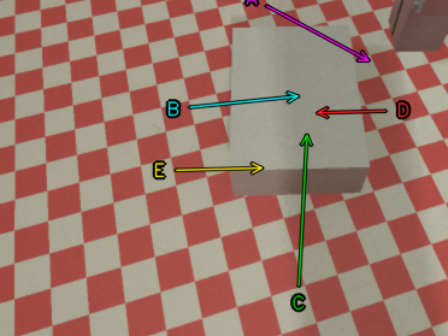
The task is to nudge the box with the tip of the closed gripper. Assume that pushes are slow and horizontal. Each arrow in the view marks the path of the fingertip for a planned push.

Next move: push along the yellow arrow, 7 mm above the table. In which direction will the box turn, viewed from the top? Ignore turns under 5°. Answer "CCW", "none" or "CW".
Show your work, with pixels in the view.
The push goes from [175, 170] to [261, 168].
In the view, it goes mostly right.
The center of mass is at [293, 106]. Projected to the push's height, it's at [293, 115].
The push's line passes below the center of mass.
Pushing right, below the center of mass, turns it counterclockwise.
Answer: CCW
